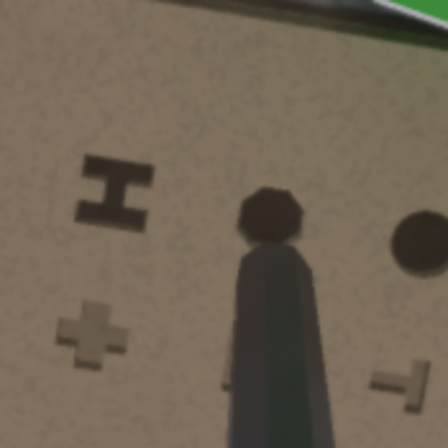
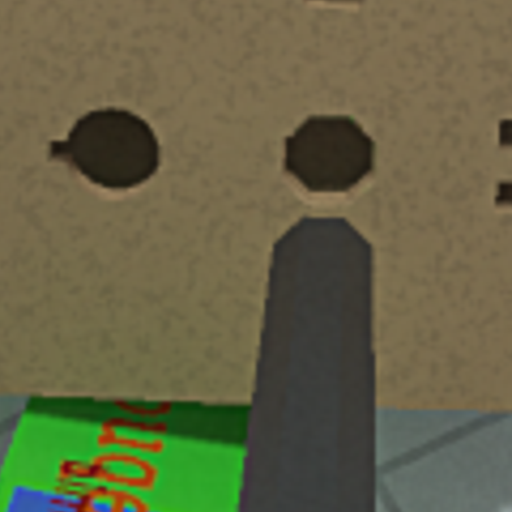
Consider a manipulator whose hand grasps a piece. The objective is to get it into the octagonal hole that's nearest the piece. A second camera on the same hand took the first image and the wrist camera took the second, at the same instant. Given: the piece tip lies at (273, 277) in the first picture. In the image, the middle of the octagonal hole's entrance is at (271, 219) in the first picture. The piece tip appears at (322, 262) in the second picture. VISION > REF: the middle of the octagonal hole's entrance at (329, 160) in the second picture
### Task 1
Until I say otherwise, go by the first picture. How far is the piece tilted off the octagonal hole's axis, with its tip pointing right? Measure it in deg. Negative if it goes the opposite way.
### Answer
0

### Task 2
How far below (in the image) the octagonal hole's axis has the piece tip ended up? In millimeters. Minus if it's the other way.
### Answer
0
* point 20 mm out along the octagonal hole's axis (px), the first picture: (272, 255)
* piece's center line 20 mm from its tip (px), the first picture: (275, 330)
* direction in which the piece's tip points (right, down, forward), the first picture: [-0.03, -0.18, 0.98]
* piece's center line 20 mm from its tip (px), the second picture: (317, 351)
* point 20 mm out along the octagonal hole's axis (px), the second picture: (325, 226)
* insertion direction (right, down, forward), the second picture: [0.02, -0.31, 0.95]
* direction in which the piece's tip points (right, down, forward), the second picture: [0.02, -0.30, 0.95]
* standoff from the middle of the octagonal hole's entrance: 30 mm
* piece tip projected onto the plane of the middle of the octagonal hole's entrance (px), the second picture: (328, 160)
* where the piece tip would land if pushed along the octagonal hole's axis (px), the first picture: (271, 220)
